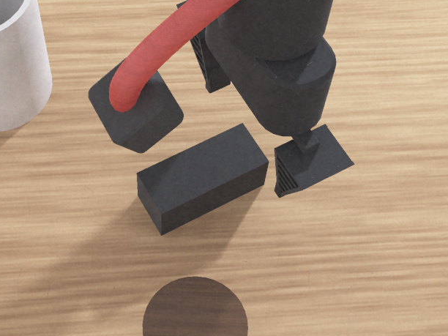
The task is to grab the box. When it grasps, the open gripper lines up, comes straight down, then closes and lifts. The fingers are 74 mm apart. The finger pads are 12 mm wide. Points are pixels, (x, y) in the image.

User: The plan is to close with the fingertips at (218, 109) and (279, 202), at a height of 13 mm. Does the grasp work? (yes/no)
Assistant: yes
